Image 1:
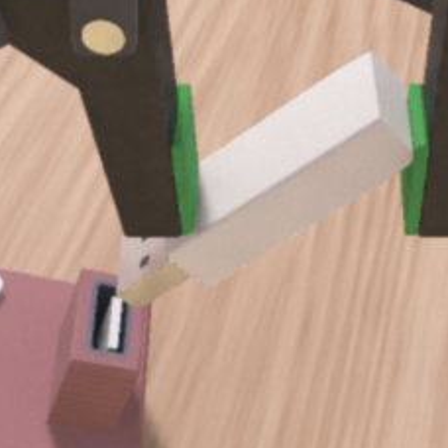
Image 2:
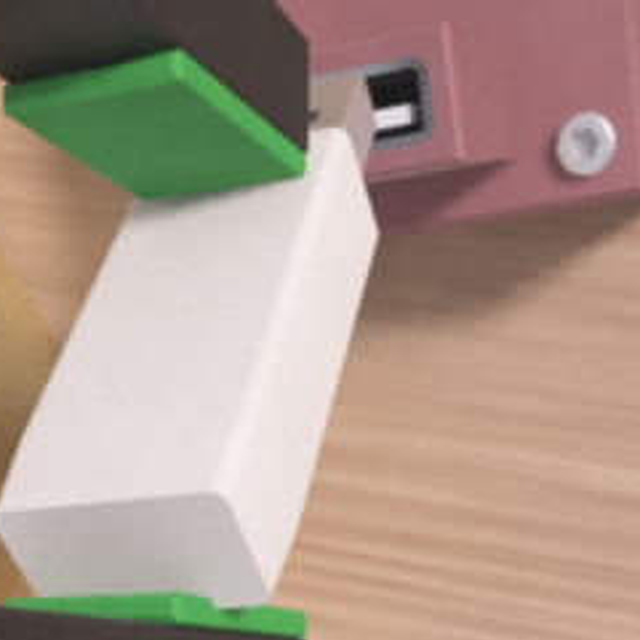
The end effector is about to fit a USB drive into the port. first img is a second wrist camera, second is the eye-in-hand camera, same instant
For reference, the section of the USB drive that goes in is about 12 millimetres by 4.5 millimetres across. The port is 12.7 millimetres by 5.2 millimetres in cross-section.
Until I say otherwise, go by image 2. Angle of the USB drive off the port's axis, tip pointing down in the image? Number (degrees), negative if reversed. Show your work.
Tip at [296, 112]
30 mm back along its center line: [208, 353]
If it were straight, that would be at [106, 110]
The difference has a component of 244.7 px down in the image
At about 16.88 px/mm, that's 244.7 / 16.88 = 14.5 mm
Its rear end leans asin(14.5 / 30) = 29° that way, so its tip points up in the image
So: -29
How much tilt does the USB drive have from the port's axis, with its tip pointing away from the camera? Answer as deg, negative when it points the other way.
9
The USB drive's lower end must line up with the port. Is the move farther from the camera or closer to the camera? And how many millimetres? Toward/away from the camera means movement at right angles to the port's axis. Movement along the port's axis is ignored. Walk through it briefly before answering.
Image 2: tip at [296, 112], port at [351, 112]
Image 1: tip at [129, 273], port at [110, 318]
Let g be the gap along the axis, d the offset away from image 2's camera, and s the offset downward in image 2
s ≈ 0.0 mm
In image 2 it looks 4.2 mm out along the axis: 0.34 g + 0.94 d = 4.2
In image 1 it looks 7.2 mm out along the axis: 0.6 g - 0.8 d + 0.04 s = 7.2
Solving: g = 12.1 mm, d = 0.1 mm
So: 0.1 mm closer
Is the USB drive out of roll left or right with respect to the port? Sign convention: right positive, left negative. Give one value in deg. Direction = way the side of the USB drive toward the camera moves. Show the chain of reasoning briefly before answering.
Across its tip, its midline runs from [225, 125] to [370, 98]
Matched to the port, that would run from [226, 127] to [370, 96]
So it's rolled about 1° right
So: 1
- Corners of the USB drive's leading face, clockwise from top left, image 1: [120, 236], [142, 251], [137, 311], [115, 296]
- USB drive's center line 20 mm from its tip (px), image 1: [228, 209]
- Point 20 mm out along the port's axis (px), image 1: [142, 241]
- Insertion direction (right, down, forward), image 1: [-0.35, 0.60, 0.72]
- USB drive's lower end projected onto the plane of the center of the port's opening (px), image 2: [351, 112]
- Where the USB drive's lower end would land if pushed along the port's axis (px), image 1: [110, 318]
